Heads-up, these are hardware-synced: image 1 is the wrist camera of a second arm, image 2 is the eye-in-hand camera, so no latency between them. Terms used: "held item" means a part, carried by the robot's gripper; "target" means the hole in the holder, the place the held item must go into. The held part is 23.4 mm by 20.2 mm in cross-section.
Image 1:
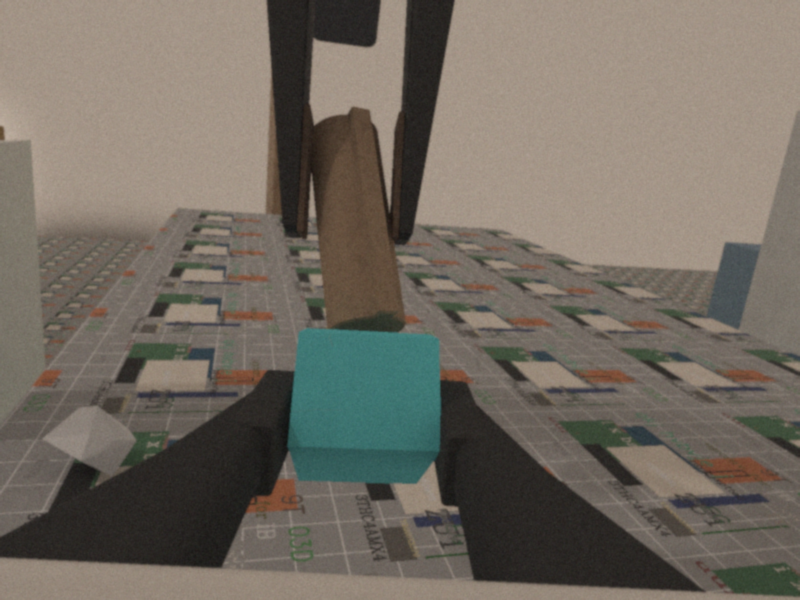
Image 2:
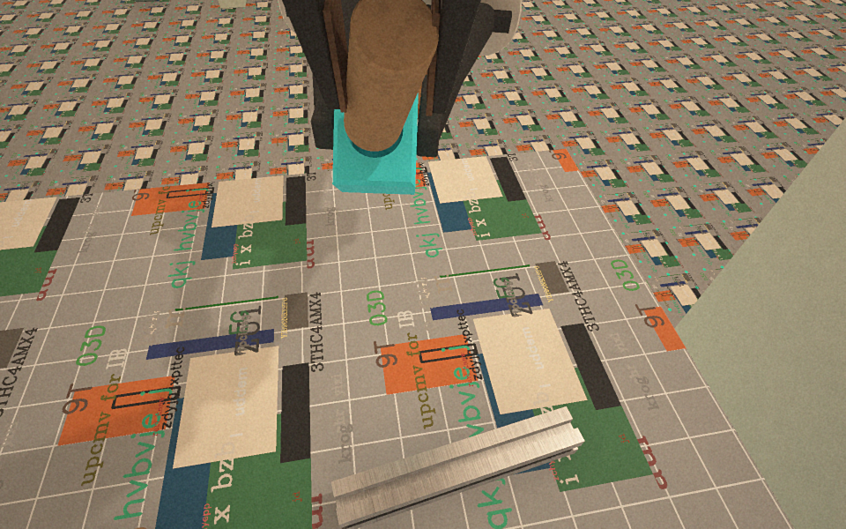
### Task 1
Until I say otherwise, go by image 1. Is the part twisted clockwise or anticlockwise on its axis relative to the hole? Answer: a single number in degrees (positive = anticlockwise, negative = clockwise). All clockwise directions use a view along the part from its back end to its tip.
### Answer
20
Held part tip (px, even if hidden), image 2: (373,123)
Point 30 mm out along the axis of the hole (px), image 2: (367,104)
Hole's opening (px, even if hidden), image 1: (366,360)
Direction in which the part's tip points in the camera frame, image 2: [-0.19, 0.06, 0.98]
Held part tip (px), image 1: (367,330)
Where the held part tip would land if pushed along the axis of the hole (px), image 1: (366,360)
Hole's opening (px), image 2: (374,129)
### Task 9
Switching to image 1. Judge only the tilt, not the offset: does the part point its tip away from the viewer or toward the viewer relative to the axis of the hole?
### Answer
Away
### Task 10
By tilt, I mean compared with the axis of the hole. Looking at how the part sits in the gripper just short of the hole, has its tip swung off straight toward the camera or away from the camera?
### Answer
Its tip has swung 6° away from the camera.
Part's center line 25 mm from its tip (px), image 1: (356,242)
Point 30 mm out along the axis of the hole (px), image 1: (370,256)
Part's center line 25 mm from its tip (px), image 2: (380,93)
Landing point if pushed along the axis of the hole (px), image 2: (374,129)
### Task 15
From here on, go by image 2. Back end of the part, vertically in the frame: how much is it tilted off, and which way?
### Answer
6°, up
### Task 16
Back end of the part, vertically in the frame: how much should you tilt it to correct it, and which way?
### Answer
6°, down
